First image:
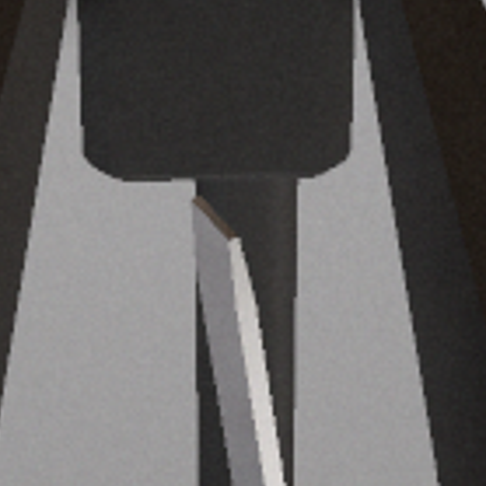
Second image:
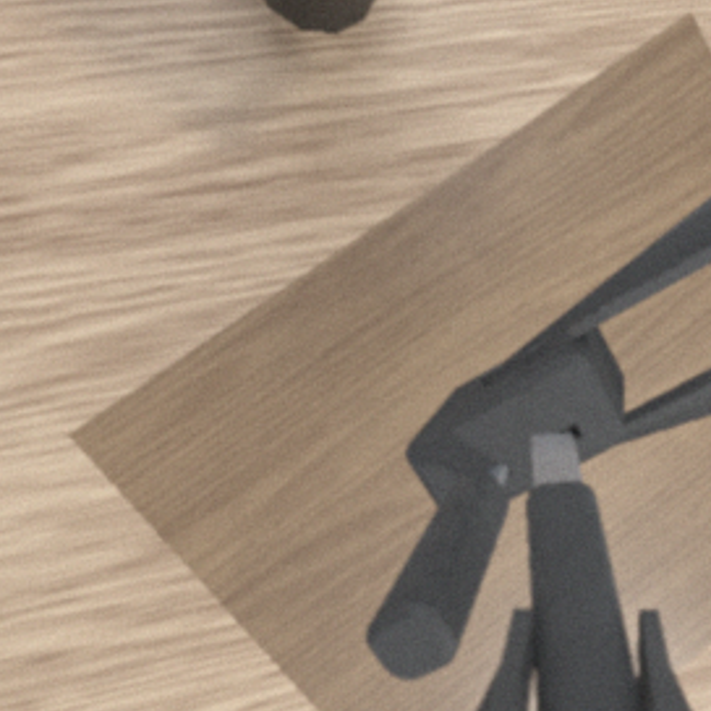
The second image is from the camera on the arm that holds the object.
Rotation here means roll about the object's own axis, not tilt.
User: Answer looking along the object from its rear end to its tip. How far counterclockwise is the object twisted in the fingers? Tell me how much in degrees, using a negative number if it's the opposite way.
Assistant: +3

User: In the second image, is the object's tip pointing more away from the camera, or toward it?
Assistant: away
